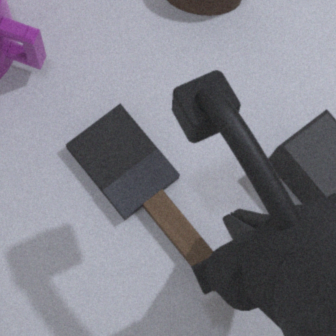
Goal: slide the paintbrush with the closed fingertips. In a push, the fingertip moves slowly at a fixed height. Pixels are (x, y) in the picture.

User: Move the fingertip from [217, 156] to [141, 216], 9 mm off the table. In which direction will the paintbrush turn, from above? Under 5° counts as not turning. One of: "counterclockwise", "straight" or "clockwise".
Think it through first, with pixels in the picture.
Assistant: In the picture, it goes mostly left.
The center of mass is at [144, 188].
The push's line passes below the center of mass.
Pushing left, below the center of mass, turns it clockwise.
Answer: clockwise
